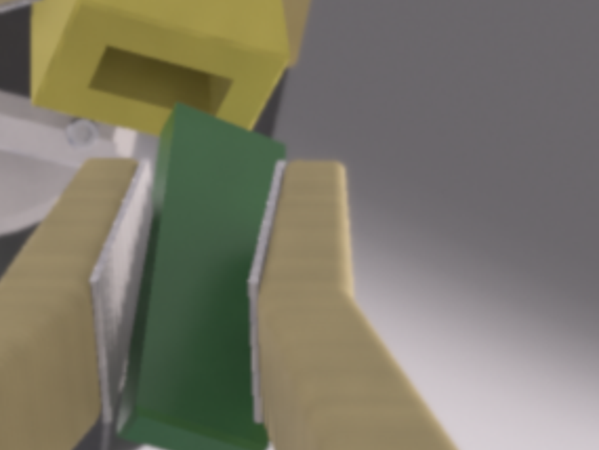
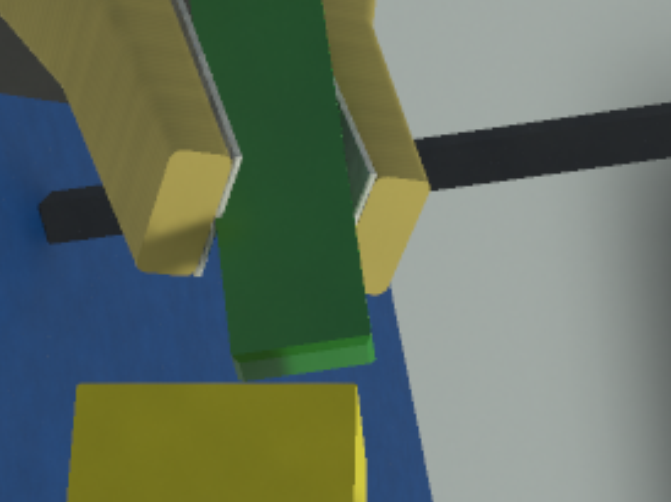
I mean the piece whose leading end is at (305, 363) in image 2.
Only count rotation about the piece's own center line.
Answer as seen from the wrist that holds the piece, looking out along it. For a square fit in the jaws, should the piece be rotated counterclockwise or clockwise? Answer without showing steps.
Counterclockwise
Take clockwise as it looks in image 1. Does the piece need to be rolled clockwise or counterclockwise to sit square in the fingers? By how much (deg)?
Counterclockwise, 28°
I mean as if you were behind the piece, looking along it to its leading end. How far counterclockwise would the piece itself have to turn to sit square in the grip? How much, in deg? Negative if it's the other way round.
28
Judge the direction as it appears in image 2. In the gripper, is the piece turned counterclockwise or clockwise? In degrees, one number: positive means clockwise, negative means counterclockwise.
-28
